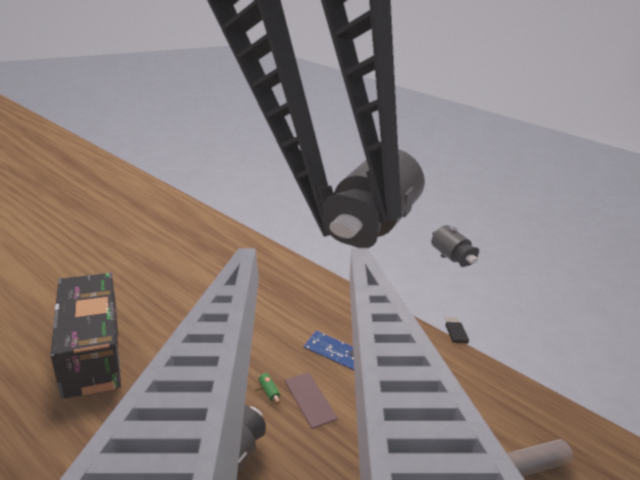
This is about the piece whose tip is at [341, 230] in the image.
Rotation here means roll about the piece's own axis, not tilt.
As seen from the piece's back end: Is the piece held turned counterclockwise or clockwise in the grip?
counterclockwise
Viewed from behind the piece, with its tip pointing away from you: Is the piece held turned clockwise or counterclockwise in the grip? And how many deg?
counterclockwise, 30°
